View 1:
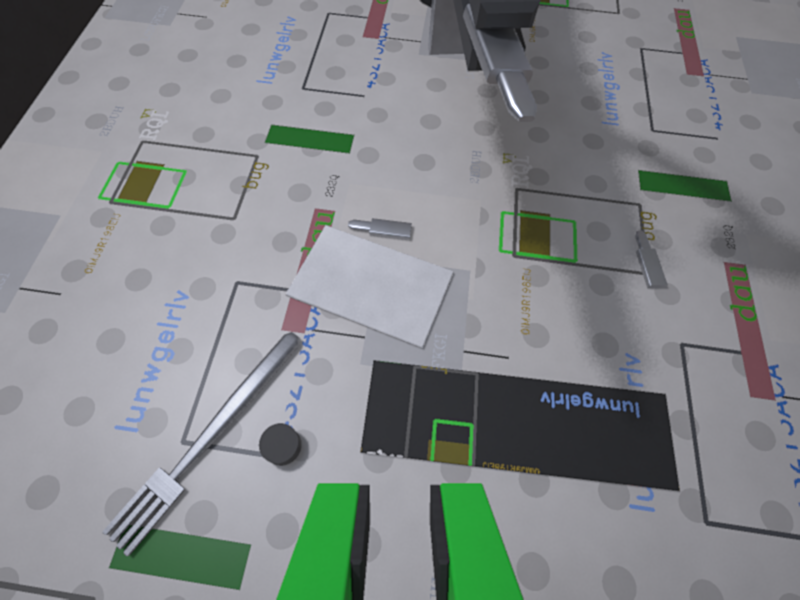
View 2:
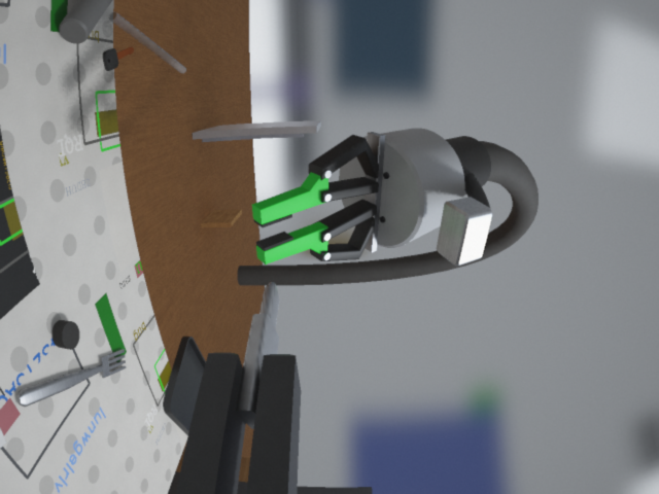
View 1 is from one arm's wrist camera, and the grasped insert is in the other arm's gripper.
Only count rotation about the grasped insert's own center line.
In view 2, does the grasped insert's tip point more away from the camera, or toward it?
away
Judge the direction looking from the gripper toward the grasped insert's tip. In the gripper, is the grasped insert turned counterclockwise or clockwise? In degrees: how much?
counterclockwise, 9°
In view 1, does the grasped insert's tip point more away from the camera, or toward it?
toward
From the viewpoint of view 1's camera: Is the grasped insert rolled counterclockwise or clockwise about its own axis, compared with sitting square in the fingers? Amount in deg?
clockwise, 9°
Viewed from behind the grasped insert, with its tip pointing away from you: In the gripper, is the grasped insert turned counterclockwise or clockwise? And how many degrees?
counterclockwise, 9°
